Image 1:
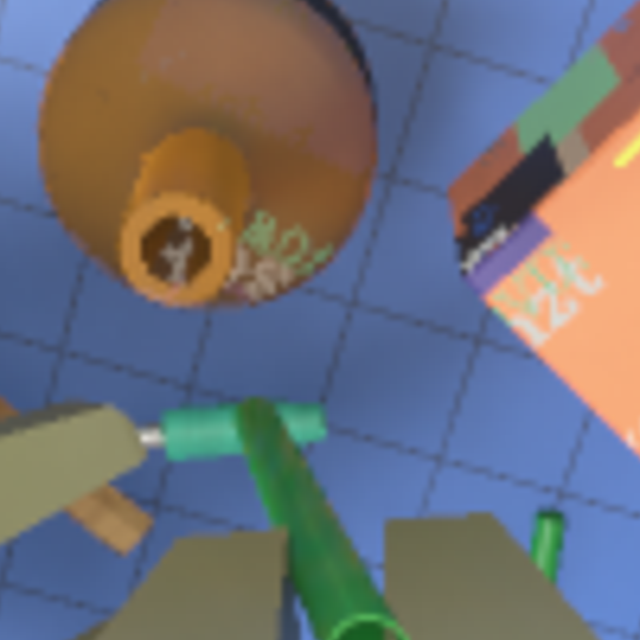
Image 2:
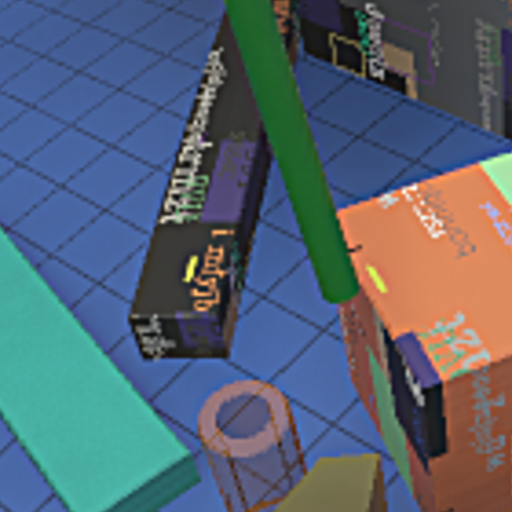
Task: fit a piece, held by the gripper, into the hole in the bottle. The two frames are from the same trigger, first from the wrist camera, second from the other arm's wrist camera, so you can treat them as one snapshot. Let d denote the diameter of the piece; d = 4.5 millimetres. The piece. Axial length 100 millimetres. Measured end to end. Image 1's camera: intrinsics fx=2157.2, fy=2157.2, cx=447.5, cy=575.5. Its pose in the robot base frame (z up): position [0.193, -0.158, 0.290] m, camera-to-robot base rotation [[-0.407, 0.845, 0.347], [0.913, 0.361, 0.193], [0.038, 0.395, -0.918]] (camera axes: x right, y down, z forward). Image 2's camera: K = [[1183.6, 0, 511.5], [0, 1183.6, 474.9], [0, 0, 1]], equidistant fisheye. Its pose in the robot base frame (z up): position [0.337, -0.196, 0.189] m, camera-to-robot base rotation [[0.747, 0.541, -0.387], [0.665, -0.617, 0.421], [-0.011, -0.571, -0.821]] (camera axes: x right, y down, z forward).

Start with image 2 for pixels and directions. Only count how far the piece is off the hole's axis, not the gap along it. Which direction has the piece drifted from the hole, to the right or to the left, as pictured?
It has drifted to the right.
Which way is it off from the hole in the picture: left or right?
Right
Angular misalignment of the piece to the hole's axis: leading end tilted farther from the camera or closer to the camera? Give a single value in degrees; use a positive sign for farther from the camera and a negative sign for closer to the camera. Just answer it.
-12
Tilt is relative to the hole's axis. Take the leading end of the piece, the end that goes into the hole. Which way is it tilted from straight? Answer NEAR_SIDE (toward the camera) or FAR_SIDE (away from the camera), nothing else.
NEAR_SIDE
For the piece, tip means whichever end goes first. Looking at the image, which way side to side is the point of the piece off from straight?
Right
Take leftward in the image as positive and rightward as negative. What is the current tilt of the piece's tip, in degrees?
-6°
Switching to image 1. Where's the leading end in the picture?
(256, 419)
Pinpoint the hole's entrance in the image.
(176, 250)
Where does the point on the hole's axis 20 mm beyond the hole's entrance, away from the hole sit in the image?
(159, 305)
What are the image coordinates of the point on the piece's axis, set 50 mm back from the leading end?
(295, 502)
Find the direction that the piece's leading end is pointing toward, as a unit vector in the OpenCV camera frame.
[-0.14, -0.19, 0.97]
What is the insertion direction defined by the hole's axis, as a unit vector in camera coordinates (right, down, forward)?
[-0.04, -0.39, 0.92]
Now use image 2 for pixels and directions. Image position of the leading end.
(341, 291)
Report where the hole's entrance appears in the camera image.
(243, 416)
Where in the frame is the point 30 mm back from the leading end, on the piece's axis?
(265, 59)
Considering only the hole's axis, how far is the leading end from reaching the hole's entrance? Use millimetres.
17 mm
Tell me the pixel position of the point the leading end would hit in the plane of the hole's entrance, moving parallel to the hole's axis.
(358, 387)
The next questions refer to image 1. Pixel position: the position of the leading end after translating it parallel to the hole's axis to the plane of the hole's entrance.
(263, 364)
